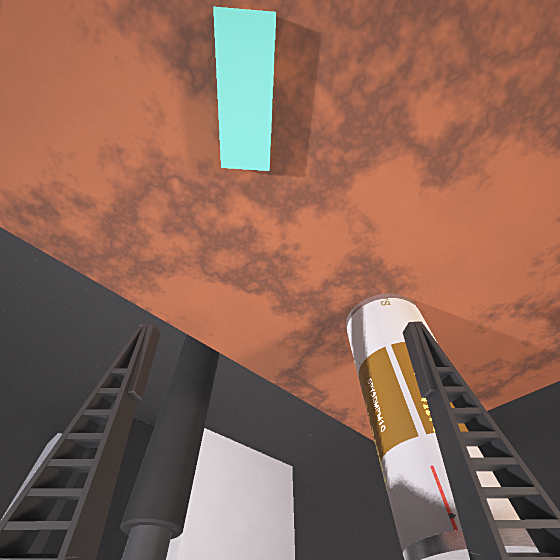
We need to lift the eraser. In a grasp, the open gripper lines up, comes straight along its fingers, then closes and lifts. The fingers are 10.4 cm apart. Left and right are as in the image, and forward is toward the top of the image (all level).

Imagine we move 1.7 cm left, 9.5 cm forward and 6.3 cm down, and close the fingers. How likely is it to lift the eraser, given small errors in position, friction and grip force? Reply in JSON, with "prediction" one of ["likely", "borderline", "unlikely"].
{"prediction": "likely"}
